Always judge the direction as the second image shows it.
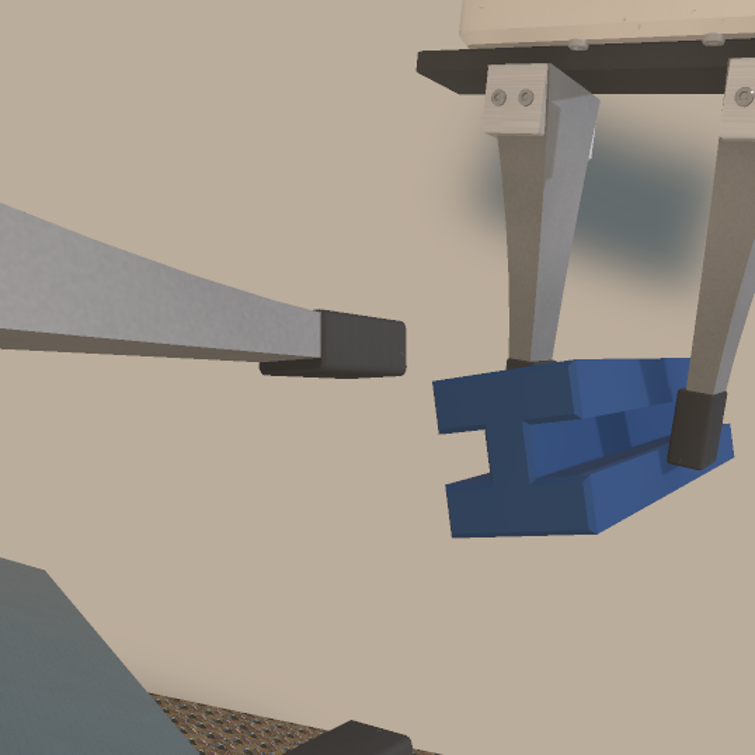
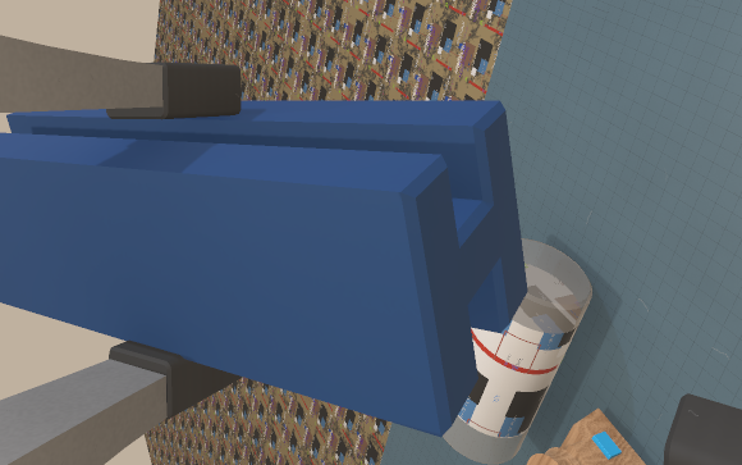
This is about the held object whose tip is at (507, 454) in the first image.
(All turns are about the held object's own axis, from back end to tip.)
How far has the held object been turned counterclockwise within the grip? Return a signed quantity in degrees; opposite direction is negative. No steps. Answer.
17.0
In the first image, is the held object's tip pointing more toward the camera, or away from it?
toward
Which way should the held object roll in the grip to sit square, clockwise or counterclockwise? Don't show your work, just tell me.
clockwise
